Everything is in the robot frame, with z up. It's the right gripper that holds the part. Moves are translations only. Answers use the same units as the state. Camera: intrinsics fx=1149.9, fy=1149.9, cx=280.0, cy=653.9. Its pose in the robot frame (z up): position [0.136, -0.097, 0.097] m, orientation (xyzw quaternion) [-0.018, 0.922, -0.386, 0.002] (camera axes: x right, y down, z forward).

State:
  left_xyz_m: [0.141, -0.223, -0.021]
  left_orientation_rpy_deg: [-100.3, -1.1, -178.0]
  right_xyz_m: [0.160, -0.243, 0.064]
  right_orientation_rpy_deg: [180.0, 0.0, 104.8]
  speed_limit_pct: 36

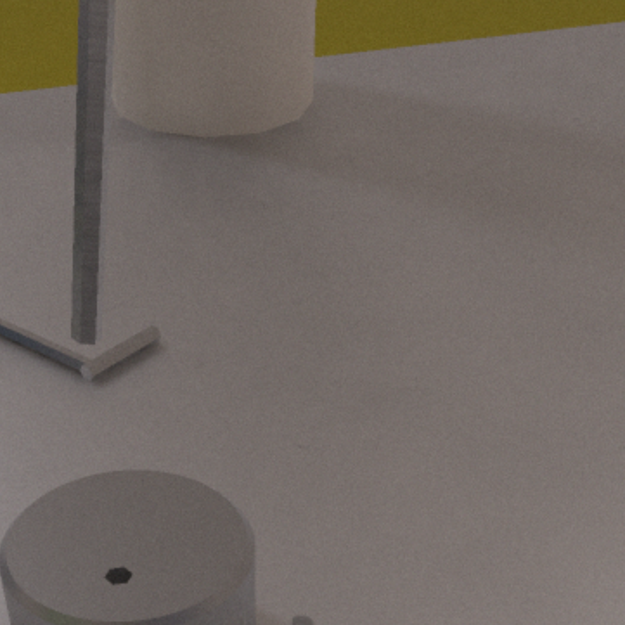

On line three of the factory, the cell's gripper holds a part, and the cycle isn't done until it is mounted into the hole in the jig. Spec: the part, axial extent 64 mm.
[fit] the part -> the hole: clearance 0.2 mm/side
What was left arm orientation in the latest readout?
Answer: [-100.3, -1.1, -178.0]
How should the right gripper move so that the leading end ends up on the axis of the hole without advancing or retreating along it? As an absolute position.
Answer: [0.159, -0.240, 0.064]
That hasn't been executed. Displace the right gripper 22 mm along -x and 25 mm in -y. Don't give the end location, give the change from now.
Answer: [-0.022, -0.025, 0.000]
